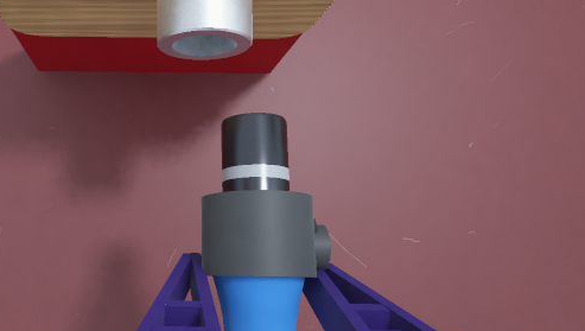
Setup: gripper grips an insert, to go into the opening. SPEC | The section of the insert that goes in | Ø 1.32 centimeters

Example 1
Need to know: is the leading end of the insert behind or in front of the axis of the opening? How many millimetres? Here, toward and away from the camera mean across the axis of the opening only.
In front, 4 mm
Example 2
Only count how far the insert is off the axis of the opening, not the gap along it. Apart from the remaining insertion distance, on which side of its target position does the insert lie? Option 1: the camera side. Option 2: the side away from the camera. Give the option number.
1
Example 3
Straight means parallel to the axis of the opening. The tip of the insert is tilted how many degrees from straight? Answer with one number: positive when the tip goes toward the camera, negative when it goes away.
-4.8°
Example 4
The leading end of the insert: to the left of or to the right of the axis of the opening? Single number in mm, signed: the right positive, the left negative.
10
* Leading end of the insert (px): [253, 121]
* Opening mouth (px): [204, 46]
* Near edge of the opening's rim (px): [202, 35]
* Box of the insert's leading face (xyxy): [222, 112, 284, 129]
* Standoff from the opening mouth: 18 mm
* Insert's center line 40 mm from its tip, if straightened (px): [256, 321]
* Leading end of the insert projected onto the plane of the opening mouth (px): [252, 38]
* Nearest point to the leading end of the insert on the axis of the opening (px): [204, 125]
